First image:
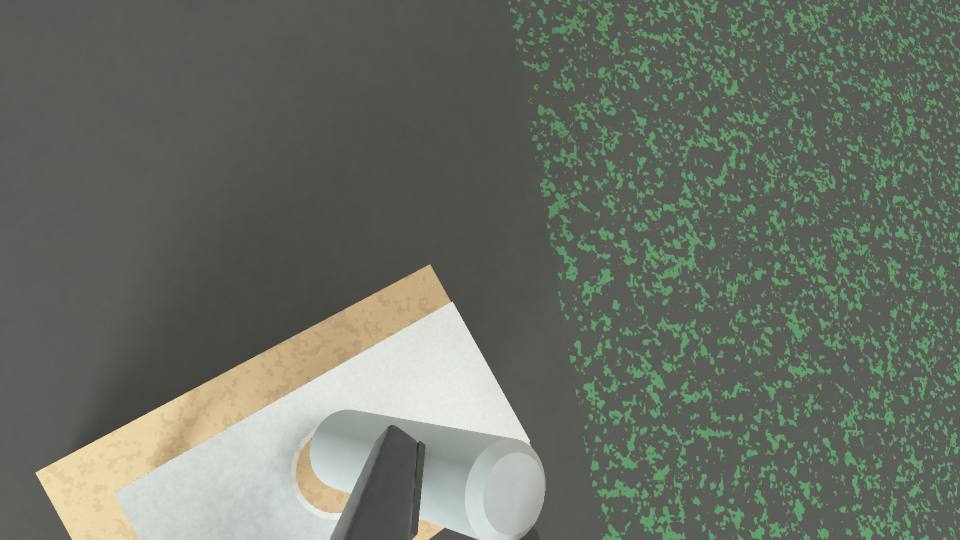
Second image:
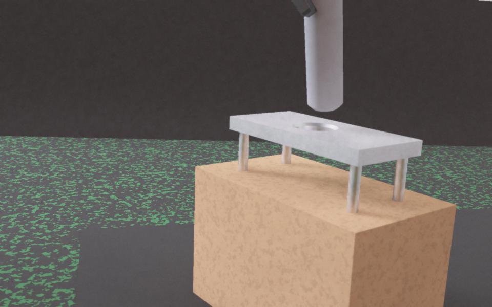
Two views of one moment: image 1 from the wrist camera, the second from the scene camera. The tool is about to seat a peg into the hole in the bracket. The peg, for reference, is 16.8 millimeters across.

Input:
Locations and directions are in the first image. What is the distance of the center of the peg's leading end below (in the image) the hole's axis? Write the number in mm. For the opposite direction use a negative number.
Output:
-4.7

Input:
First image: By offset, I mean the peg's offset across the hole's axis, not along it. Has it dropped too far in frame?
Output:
No

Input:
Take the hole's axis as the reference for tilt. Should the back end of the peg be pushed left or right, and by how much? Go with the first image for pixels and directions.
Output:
Left, 14°

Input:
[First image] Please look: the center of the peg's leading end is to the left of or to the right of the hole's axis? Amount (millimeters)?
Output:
left, 2.2 mm

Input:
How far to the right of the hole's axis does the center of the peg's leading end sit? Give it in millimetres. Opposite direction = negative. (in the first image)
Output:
-2.2

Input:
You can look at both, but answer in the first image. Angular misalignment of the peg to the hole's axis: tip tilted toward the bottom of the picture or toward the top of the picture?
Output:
up

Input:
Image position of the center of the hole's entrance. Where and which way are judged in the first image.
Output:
(339, 469)

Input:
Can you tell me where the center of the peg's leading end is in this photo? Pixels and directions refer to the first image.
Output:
(341, 447)

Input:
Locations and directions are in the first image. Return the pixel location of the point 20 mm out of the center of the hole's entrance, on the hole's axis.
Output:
(362, 469)

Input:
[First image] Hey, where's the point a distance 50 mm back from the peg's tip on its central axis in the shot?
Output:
(480, 484)

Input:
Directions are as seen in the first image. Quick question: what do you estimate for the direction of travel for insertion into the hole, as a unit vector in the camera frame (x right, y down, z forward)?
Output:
[-0.40, 0.23, 0.89]

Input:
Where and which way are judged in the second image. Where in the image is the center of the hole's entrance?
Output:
(315, 126)

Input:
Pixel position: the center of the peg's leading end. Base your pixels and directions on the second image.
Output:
(325, 106)

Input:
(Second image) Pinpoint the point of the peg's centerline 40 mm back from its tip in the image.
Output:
(323, 23)

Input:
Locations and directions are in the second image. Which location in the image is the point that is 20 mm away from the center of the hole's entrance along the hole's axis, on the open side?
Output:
(318, 84)

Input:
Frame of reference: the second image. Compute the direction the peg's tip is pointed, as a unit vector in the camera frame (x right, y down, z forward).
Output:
[0.09, 0.88, 0.47]

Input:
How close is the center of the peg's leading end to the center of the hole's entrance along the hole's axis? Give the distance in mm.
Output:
9.7 mm

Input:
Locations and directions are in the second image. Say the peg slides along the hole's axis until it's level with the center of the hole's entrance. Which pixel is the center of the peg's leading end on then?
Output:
(323, 126)

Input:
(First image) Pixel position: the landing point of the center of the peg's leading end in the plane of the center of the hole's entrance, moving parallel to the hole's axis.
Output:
(330, 448)
